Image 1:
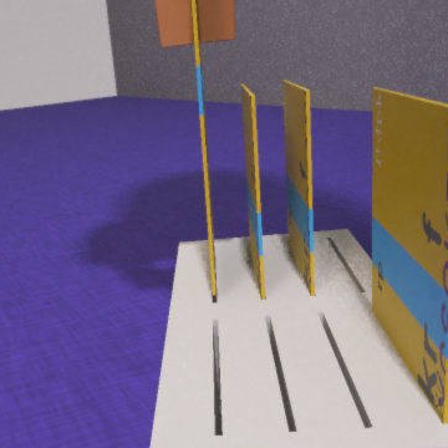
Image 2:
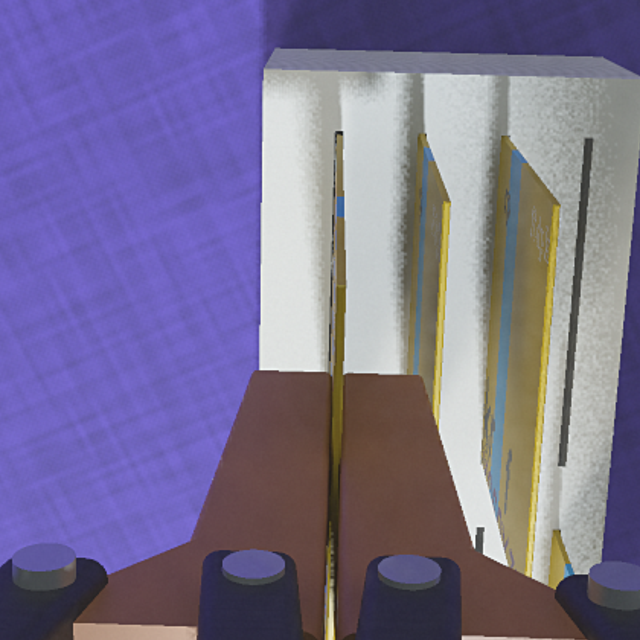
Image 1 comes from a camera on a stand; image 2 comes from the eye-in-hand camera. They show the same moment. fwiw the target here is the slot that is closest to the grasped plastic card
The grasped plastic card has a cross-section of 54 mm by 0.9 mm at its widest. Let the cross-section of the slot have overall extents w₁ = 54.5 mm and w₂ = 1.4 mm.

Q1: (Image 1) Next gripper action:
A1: It's lined up and straight, so guide it straight in.
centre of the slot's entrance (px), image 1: (213, 271)
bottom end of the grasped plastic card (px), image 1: (213, 264)
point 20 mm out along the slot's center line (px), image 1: (208, 206)
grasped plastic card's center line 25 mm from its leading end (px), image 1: (207, 181)
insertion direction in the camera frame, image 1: [0.10, 0.94, 0.34]
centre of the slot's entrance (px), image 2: (334, 301)
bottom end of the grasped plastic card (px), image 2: (334, 305)
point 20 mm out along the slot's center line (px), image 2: (333, 338)
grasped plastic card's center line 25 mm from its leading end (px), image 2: (334, 355)
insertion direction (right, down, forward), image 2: [0.02, -0.28, 0.96]
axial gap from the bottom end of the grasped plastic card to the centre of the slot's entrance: 2.2 mm
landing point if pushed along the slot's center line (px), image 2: (334, 301)
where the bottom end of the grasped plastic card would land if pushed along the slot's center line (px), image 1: (214, 271)
